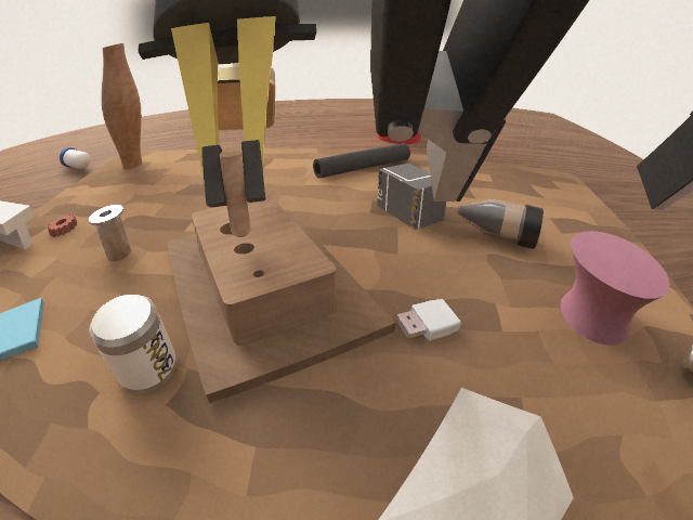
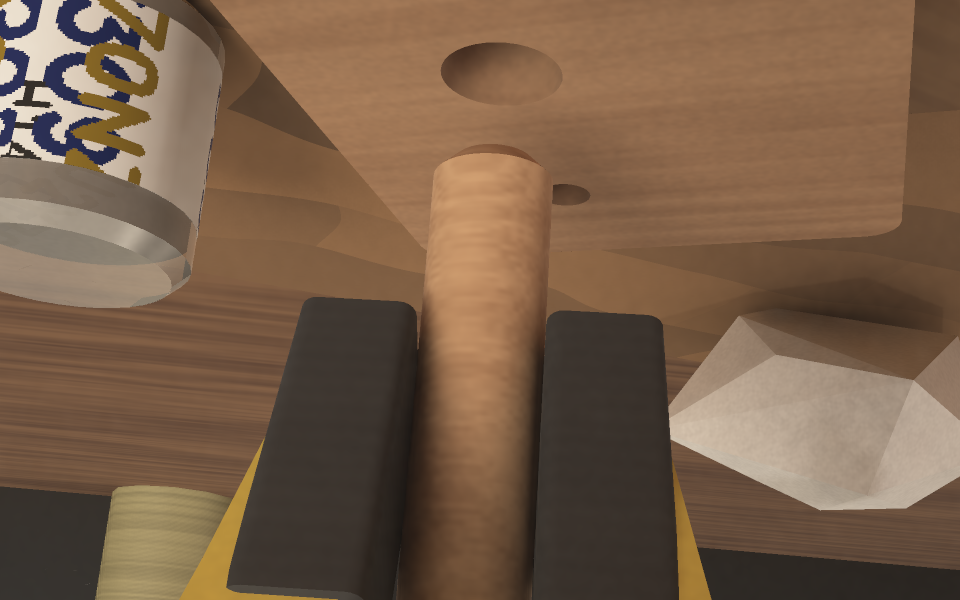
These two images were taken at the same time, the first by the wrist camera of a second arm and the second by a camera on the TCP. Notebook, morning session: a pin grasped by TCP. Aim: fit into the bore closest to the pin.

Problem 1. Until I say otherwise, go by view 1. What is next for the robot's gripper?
It's lined up and straight, so guide it straight in.
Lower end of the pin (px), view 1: [241, 234]
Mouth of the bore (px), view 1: [244, 248]
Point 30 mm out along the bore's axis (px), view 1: [235, 191]
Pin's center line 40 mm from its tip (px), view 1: [230, 153]
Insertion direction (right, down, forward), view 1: [-0.01, 0.83, 0.56]
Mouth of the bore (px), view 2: [501, 75]
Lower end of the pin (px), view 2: [494, 162]
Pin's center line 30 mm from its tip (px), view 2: [468, 537]
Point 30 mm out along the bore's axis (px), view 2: [476, 428]
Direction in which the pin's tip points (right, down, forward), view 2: [0.07, -0.94, 0.34]
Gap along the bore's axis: 0.81 cm
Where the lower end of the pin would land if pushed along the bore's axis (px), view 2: [500, 74]
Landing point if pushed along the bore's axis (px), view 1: [244, 248]
